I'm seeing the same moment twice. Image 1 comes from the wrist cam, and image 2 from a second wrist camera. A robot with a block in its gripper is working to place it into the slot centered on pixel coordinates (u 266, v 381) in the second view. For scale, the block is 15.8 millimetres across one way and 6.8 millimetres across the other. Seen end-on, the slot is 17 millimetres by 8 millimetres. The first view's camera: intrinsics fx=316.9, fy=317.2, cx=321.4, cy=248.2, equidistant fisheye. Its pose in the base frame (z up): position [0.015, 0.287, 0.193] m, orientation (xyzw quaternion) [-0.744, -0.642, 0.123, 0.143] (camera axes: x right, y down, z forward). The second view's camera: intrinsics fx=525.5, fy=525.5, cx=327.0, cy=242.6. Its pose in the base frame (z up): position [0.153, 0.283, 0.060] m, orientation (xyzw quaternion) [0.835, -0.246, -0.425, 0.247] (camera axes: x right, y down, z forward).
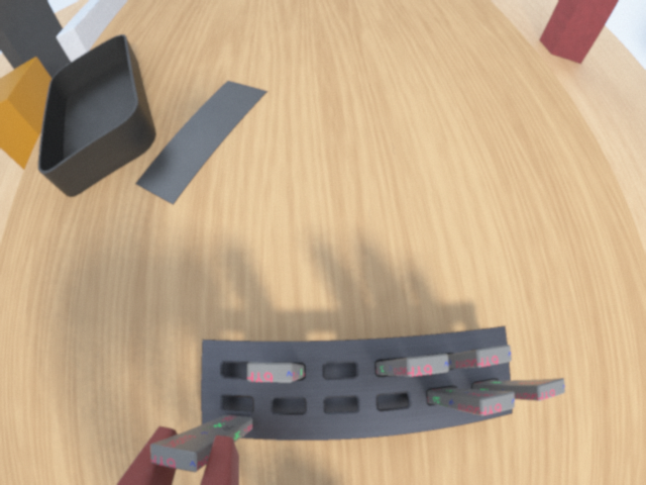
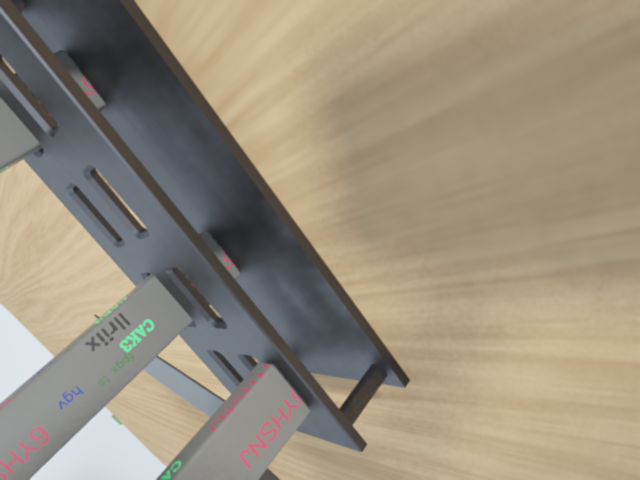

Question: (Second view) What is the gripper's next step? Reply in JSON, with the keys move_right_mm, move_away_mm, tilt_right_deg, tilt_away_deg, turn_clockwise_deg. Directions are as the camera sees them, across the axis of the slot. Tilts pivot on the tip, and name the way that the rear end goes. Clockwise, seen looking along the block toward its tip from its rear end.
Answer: {"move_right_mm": -4.1, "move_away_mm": 9.1, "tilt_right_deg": 0, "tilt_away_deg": 0, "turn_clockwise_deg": -1}
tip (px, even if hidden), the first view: (238, 422)
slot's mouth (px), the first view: (236, 404)
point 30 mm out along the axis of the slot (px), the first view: (219, 410)
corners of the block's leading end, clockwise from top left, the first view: (225, 416), (251, 418), (251, 428), (225, 425)
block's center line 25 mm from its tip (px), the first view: (224, 430)
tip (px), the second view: (286, 385)
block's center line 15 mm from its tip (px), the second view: (243, 437)
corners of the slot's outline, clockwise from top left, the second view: (238, 356), (254, 358), (295, 407), (278, 403)
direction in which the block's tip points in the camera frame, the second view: [0.59, -0.62, 0.52]
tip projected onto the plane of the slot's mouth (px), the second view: (286, 384)
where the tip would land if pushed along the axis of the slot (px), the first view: (238, 422)
